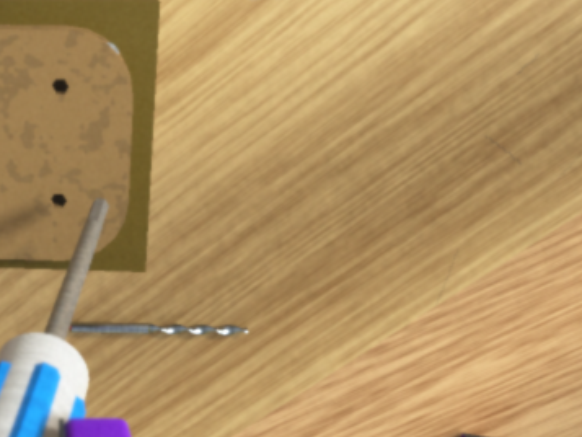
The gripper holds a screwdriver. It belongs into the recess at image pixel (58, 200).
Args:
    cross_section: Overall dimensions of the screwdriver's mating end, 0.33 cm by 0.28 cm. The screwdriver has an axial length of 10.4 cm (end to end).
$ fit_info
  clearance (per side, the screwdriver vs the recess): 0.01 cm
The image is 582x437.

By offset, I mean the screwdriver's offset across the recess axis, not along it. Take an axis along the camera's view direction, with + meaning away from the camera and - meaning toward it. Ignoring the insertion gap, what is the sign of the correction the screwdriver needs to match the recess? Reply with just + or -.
+

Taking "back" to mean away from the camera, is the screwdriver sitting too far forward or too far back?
too far forward

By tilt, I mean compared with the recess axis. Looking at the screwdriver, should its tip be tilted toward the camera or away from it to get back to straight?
away

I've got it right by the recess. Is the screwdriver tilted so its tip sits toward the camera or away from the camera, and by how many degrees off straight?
Tip toward the camera, 4°

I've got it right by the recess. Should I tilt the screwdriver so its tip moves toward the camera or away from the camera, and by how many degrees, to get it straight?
Tip away from the camera, 4°

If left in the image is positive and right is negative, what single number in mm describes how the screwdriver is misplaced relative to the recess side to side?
-8.4 mm

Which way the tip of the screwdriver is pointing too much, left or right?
It points too much to the right.

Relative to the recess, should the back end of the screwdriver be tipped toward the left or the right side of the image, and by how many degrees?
Toward the right side, 9 degrees
